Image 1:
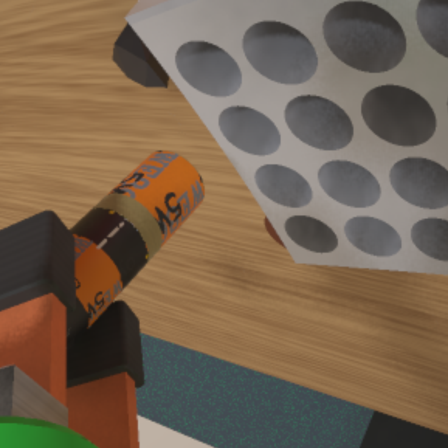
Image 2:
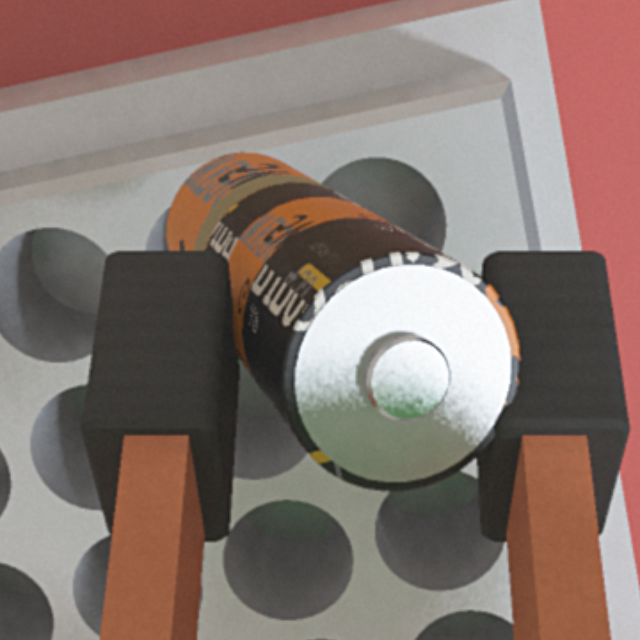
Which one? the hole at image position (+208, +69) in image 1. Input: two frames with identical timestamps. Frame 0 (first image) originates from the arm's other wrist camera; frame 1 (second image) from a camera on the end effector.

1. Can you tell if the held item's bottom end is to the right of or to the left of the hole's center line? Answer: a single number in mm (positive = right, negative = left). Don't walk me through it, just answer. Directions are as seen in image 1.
7.6

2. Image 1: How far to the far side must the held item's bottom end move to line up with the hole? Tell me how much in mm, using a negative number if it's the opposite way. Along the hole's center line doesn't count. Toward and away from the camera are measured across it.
-14.5

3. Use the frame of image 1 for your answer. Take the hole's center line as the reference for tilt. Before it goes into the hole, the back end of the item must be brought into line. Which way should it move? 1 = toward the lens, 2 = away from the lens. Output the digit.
2

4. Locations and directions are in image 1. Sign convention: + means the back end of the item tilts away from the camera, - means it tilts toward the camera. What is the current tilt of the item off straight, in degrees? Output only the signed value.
-10

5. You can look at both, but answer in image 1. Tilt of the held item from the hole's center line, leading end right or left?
Right

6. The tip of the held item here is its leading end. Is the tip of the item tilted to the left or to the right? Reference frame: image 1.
The tip is tilted to the right.
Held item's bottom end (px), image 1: [175, 179]
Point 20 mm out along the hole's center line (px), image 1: [176, 119]
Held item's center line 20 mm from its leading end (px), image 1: [131, 223]
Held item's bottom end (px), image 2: [244, 231]
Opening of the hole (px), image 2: [376, 227]
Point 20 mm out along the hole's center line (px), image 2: [378, 257]
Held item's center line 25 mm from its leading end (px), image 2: [289, 272]
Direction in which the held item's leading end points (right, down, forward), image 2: [-0.25, -0.27, 0.93]
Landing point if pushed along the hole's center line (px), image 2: [259, 195]
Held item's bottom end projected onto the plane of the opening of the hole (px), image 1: [214, 113]

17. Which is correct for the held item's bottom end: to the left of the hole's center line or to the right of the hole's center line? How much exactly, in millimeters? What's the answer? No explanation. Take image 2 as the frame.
Left, 15.7 mm

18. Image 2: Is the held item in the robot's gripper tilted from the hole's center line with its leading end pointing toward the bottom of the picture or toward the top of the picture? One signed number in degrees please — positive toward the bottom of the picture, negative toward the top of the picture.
1
